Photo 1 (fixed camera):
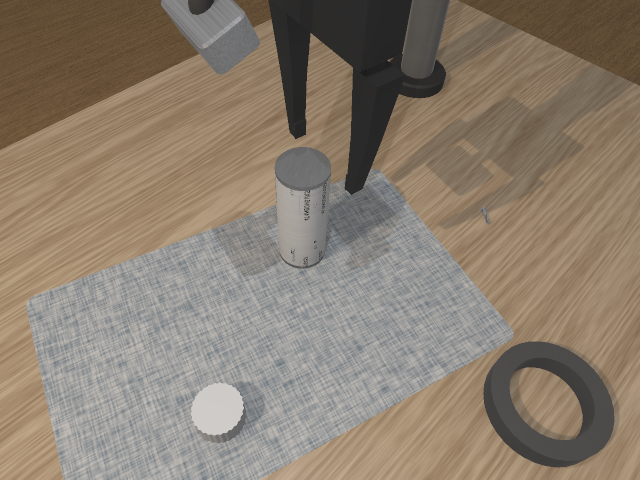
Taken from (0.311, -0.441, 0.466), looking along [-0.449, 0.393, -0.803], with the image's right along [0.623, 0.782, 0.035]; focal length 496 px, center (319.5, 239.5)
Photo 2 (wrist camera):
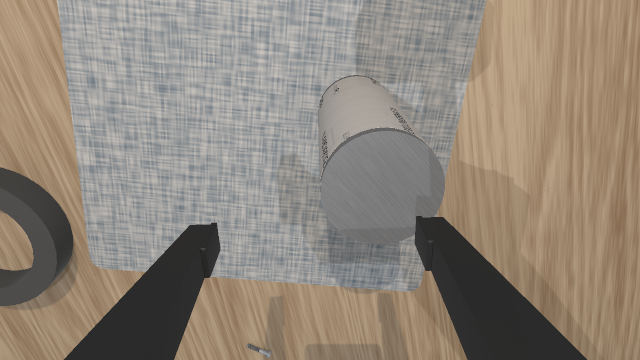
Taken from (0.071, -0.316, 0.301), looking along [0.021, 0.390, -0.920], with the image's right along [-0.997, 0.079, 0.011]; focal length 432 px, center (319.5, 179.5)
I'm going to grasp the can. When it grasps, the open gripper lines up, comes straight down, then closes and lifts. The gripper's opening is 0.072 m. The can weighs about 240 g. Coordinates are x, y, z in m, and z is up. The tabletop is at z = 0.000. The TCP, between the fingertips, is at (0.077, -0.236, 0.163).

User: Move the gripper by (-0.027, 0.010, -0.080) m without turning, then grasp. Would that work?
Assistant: Yes

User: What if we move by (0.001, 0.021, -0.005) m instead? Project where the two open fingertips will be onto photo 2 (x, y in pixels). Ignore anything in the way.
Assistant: (227, 274) and (409, 268)

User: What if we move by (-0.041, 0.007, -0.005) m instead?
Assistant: (331, 236) and (520, 230)
